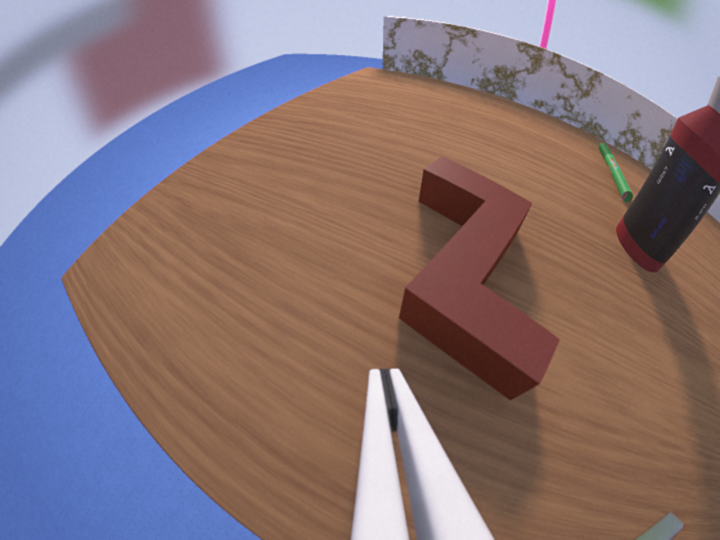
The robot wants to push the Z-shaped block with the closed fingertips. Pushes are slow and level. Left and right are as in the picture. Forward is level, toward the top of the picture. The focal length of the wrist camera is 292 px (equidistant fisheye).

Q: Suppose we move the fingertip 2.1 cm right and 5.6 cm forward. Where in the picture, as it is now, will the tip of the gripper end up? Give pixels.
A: [416, 278]

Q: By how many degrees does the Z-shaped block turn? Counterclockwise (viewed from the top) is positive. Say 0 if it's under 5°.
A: -10

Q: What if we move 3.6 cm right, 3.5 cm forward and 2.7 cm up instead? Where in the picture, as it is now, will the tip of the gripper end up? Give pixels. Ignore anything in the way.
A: [464, 279]
